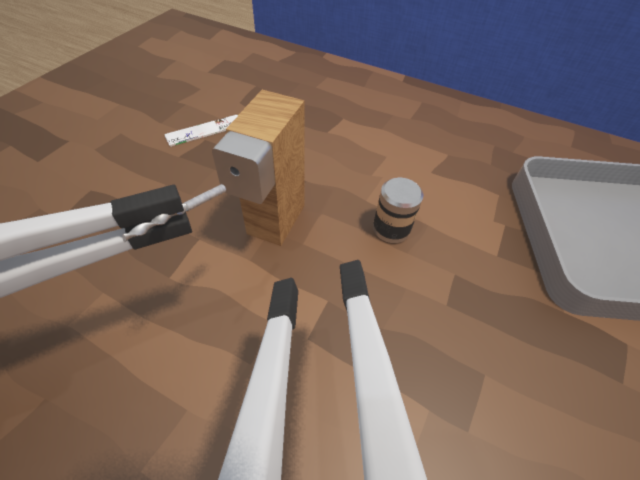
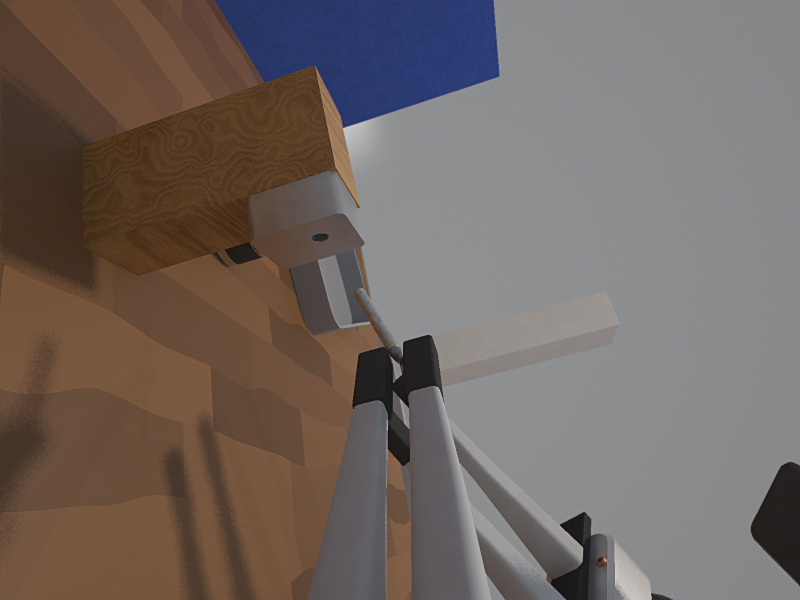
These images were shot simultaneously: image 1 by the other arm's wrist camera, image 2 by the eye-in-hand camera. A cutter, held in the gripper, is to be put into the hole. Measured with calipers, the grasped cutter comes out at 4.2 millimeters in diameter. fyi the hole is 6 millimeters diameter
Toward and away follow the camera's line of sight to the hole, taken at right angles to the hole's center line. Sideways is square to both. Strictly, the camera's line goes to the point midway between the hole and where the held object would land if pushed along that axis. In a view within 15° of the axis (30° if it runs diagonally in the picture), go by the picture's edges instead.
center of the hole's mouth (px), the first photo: (234, 171)
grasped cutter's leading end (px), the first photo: (223, 188)
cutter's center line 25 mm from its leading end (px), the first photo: (186, 206)
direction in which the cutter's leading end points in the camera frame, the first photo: [0.46, -0.44, 0.77]
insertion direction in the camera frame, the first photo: [0.37, -0.73, 0.57]
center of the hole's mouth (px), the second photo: (320, 238)
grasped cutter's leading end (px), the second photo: (358, 291)
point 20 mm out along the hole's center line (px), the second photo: (329, 290)
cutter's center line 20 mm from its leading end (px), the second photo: (385, 335)
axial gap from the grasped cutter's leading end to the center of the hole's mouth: 0.020 m
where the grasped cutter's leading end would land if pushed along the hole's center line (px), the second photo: (347, 239)
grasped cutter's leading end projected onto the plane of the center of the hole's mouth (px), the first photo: (243, 163)
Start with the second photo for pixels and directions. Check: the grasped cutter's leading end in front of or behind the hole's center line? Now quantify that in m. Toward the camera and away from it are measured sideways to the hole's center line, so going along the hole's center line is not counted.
0.004 m behind
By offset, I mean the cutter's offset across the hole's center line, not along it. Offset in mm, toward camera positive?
-4 mm
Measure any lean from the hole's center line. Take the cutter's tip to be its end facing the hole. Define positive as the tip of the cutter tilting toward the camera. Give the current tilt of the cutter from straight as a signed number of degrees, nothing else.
-12.6
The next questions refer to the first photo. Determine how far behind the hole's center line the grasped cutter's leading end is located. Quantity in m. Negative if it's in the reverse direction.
-0.010
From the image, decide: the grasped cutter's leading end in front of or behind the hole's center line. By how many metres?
0.010 m in front
